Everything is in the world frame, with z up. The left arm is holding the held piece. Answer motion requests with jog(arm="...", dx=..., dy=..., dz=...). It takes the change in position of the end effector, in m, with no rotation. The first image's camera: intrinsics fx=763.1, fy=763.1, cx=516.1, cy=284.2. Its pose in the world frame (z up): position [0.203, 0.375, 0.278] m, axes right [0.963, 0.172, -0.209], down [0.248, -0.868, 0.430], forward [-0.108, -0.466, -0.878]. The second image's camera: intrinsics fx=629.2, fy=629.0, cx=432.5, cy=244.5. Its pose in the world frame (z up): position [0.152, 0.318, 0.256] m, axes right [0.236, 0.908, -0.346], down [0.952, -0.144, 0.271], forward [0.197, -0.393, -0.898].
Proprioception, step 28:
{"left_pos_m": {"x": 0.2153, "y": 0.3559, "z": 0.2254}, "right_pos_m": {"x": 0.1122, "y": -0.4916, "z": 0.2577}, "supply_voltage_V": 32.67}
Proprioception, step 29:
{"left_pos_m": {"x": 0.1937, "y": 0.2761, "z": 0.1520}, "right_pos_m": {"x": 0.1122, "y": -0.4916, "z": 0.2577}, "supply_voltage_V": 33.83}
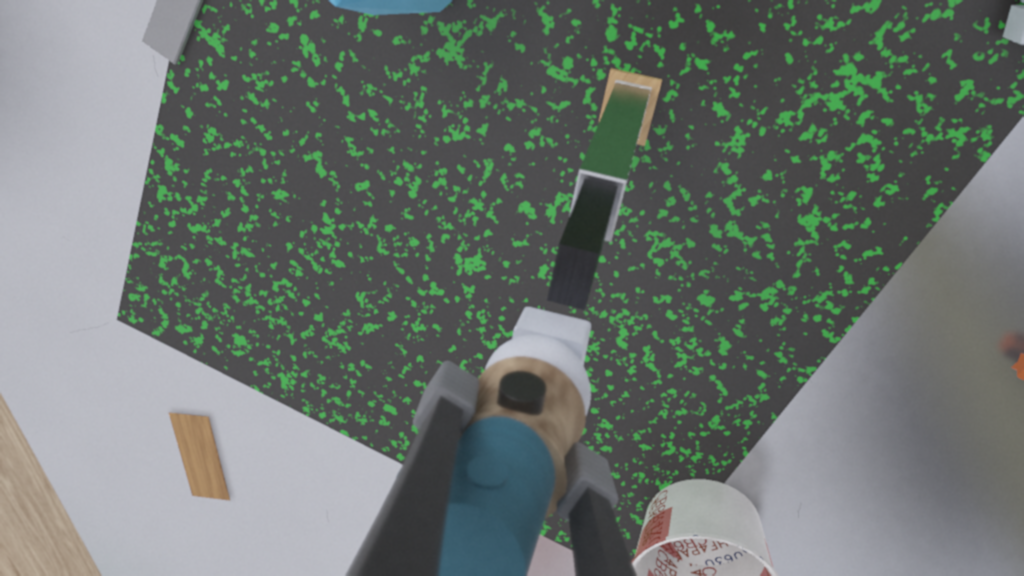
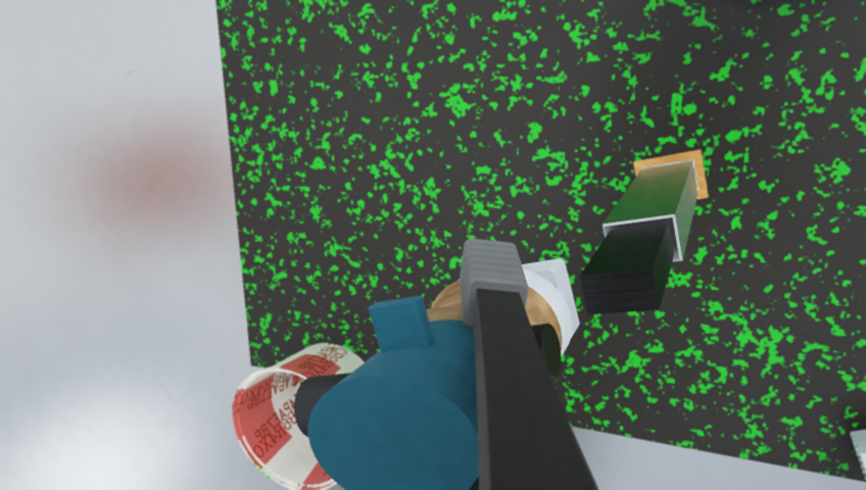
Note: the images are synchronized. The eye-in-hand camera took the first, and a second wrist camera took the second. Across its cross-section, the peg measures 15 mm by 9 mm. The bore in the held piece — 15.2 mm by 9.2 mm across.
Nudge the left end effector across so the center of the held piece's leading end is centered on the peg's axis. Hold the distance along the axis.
jog(arm="left", dx=0.0007, dy=0.0204, dz=0.0015)
